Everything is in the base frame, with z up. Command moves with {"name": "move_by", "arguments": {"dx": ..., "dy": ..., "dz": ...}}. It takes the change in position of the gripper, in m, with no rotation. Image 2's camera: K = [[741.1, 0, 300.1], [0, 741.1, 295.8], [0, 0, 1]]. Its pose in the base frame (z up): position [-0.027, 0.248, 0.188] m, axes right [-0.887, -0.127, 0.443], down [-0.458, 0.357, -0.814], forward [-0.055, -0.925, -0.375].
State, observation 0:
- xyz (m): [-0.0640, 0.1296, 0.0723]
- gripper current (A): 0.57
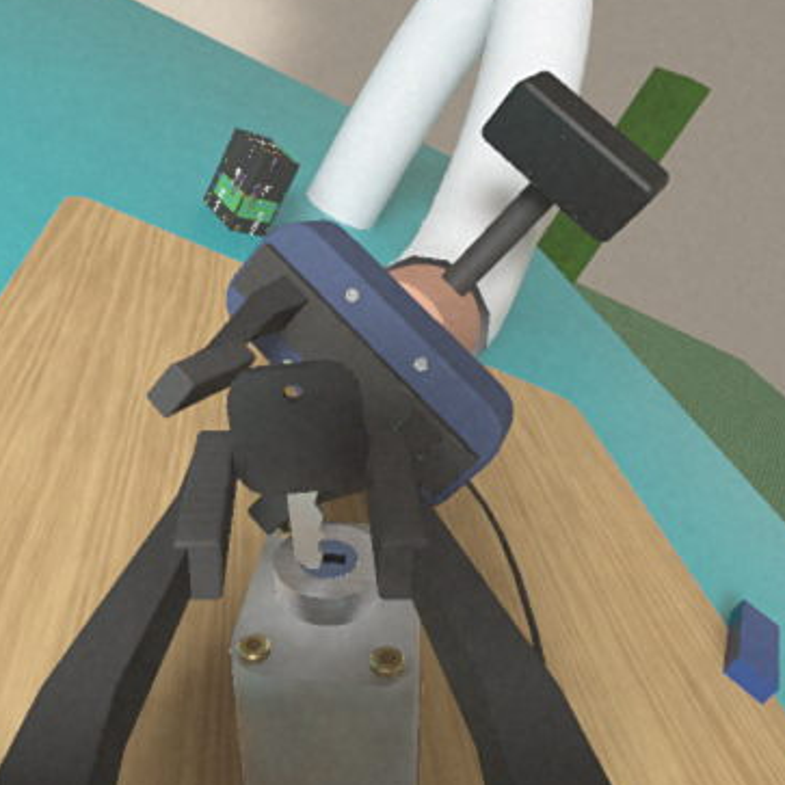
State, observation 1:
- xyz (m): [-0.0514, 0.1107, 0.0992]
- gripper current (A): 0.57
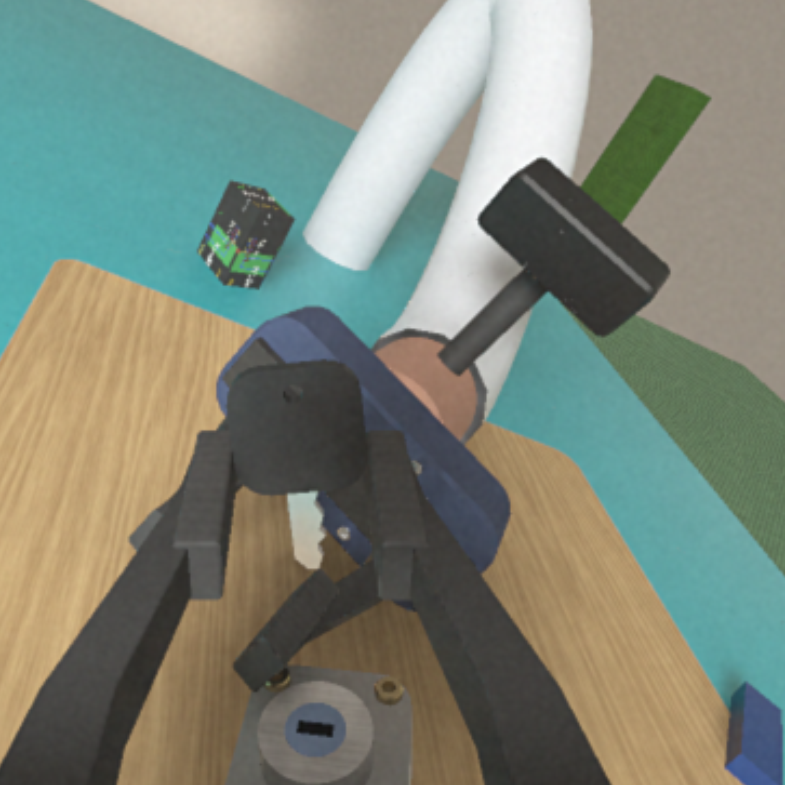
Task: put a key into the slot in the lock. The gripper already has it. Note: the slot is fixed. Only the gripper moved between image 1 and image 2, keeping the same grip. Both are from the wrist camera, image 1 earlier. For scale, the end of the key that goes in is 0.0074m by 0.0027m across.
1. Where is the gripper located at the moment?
[-0.0514, 0.1107, 0.0992]
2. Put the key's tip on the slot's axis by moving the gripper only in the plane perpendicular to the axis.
{"name": "move_by", "arguments": {"dx": -0.0002, "dy": 0.0125, "dz": 0.0005}}
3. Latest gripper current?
0.57 A
